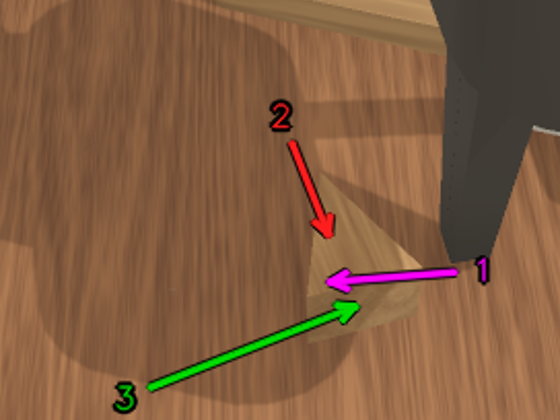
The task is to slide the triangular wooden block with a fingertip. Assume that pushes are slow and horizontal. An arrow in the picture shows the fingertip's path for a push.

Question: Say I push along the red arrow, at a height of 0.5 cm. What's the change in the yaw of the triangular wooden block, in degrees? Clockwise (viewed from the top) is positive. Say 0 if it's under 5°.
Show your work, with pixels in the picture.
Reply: The push goes from (292, 143) to (328, 234).
In the picture, it goes mostly down.
The center of mass is at (348, 268). Projected to the push's height, it's at (348, 281).
The push's line passes through the center of mass.
Pushing down, through the center of mass, slides it with almost no turn.
Answer: 0
